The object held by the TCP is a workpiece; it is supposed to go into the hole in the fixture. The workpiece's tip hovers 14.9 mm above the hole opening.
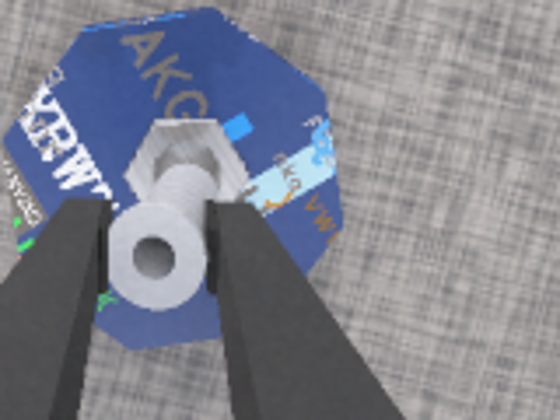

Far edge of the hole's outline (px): (189, 207)
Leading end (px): (186, 195)
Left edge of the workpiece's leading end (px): (155, 196)
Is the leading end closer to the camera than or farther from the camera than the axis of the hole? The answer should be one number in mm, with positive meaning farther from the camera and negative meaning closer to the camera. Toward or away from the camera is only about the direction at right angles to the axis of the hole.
-0.4
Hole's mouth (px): (186, 175)
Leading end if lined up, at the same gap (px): (188, 197)
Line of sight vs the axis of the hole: 16°
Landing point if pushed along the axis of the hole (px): (185, 174)
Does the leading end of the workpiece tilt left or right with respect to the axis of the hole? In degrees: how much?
10° right
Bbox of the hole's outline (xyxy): [154, 144, 218, 207]
